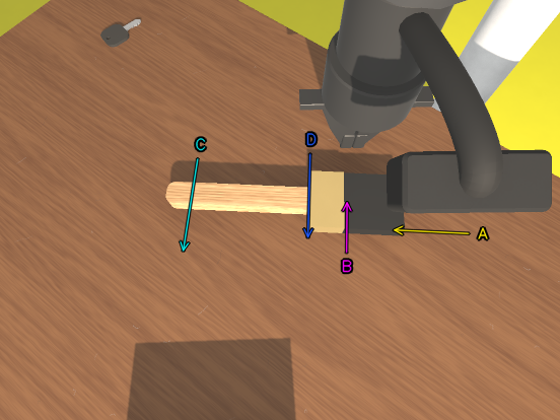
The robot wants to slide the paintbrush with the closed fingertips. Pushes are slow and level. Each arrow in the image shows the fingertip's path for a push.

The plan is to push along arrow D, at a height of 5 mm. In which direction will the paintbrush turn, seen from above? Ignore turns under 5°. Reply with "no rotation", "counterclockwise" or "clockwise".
clockwise
